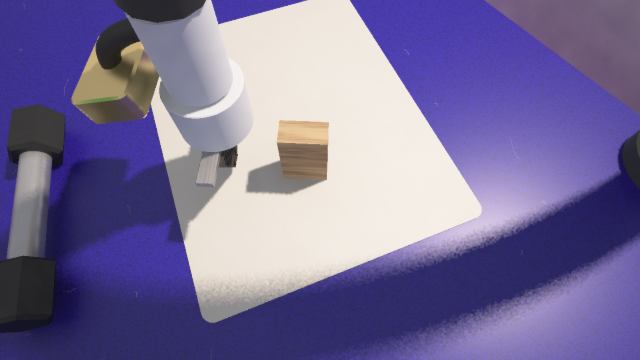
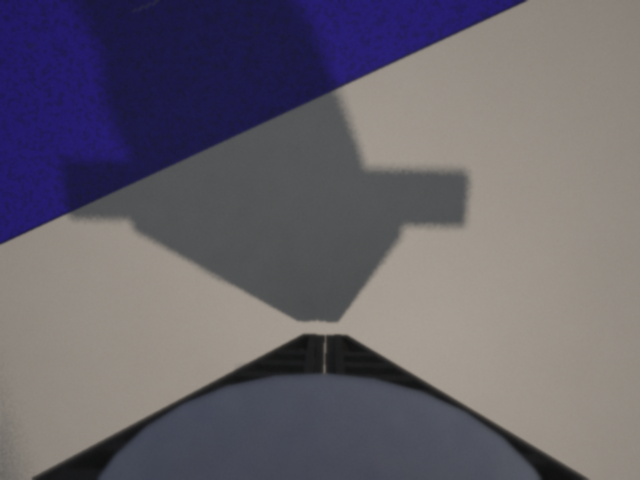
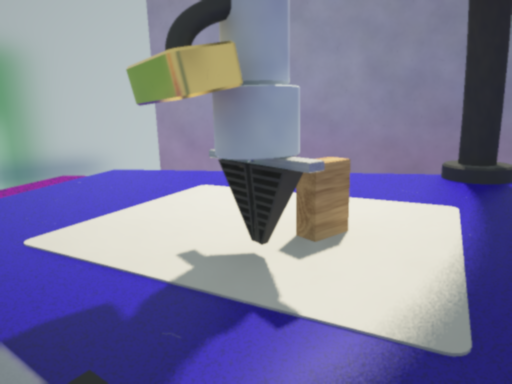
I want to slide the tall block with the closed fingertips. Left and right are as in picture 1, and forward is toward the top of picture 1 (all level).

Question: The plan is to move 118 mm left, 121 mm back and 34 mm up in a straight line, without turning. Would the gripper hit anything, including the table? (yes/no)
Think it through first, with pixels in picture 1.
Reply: Path of the gripper's tip: (233, 161) to (39, 286)
Height above the table: 9 mm to 43 mm
Nothing is in the way.
Answer: no
